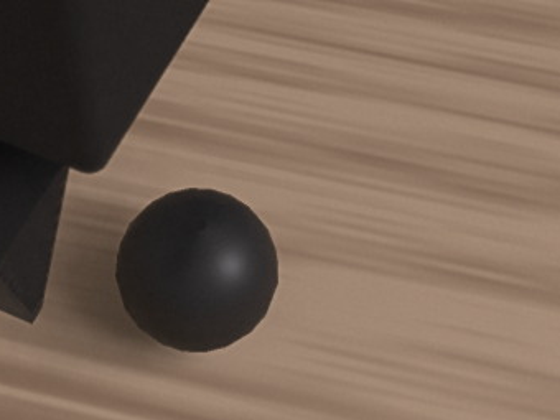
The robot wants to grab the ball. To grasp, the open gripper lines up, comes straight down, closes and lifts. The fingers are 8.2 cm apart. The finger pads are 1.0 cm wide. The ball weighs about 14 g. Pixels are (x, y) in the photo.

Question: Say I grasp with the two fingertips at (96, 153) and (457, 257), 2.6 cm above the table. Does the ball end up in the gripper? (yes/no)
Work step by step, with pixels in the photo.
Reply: Way in: clear.
The fingers overlap it by 0.5 cm from their tips.
They only catch its edge, so the first finger pushes it aside.
Answer: no
